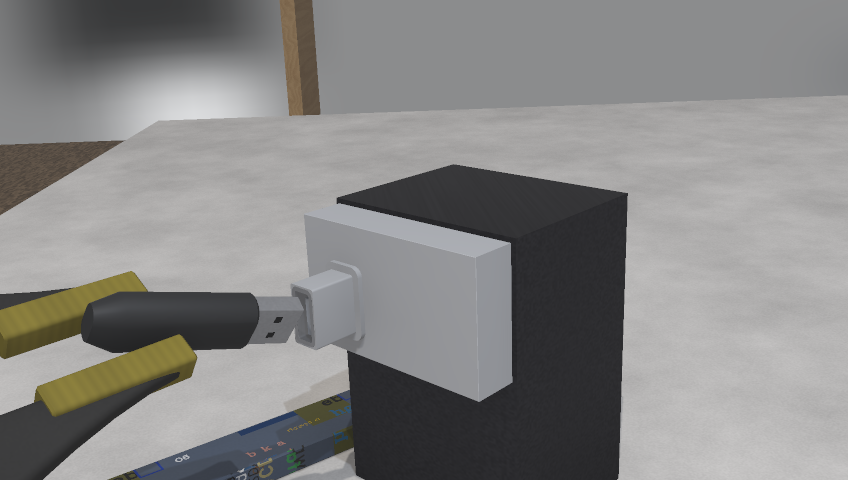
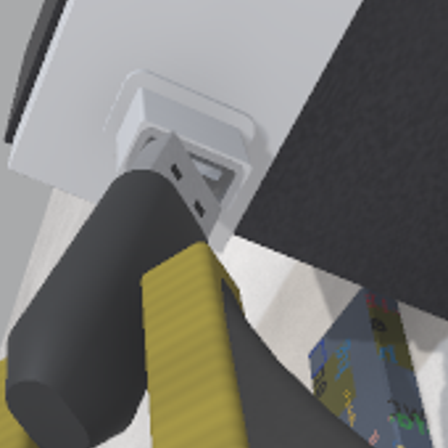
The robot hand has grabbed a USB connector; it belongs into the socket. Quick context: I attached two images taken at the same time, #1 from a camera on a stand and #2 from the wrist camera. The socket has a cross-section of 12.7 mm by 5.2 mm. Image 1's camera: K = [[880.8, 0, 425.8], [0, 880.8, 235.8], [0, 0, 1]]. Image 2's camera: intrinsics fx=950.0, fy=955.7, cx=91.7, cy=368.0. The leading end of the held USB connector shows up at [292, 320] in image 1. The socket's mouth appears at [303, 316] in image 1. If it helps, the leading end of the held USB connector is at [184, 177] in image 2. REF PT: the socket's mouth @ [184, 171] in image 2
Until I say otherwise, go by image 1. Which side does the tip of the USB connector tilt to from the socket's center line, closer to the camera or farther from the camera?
Closer
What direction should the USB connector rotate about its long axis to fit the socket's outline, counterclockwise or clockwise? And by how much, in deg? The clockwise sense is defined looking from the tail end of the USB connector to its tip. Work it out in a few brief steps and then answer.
Across its tip, its midline runs from [289, 313] to [295, 327]
Matched to the socket, that would run from [288, 317] to [296, 322]
So it's rolled about 32° clockwise
=> 32° counterclockwise
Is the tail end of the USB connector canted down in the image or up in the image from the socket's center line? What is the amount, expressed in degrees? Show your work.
Tip at [292, 320]
30 mm back along its center line: [172, 321]
If it were straight, that would be at [184, 363]
The difference has a component of 43.1 px up in the image
At about 4.57 px/mm, that's 43.1 / 4.57 = 9.4 mm
Its tail end leans asin(9.4 / 30) = 18° that way, so its tip points down in the image
=> 18° up
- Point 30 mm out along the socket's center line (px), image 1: [198, 358]
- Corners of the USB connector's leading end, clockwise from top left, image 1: [298, 296], [305, 310], [286, 343], [280, 329]
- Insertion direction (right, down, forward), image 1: [0.68, -0.25, 0.69]
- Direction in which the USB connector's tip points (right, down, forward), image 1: [0.79, 0.05, 0.61]
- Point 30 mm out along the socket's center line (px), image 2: [204, 286]
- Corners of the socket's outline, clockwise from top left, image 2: [148, 134], [237, 172], [219, 206], [131, 170]
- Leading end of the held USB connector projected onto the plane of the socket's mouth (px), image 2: [182, 164]
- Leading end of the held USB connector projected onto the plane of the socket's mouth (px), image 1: [305, 315]
